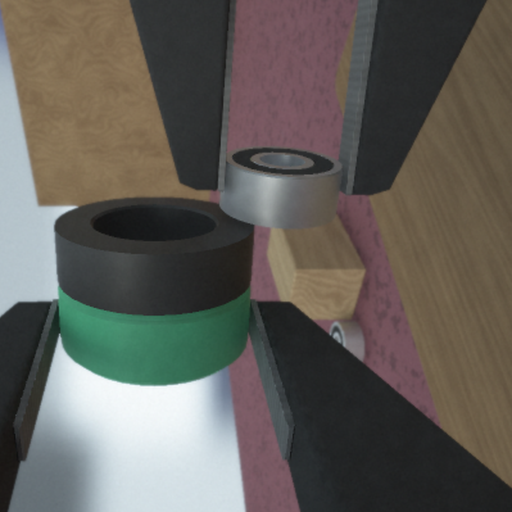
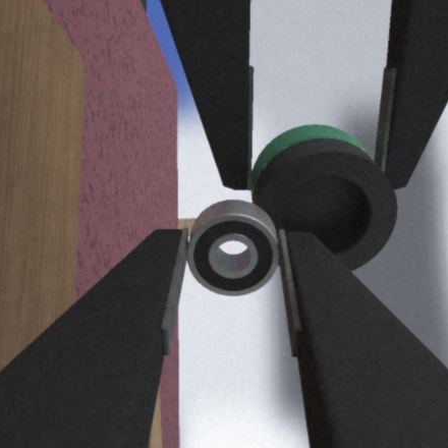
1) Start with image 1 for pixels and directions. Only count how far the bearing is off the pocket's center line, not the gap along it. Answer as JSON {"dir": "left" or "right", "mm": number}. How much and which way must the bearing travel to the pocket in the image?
{"dir": "left", "mm": 22.2}

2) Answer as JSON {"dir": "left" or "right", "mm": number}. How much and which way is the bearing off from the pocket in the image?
{"dir": "right", "mm": 22.2}

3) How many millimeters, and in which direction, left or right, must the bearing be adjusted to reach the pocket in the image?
22.2 mm, left

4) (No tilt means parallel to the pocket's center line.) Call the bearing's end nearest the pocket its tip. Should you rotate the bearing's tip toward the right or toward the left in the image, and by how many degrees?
Toward the right, 2°

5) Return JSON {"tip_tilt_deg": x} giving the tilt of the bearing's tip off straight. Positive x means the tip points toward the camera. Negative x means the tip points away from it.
{"tip_tilt_deg": -5}

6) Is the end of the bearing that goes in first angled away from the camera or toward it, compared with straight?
away

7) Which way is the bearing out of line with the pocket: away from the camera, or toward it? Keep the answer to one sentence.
It is out of line away from the camera.

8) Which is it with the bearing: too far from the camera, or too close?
Too far from the camera, 7.8 mm.
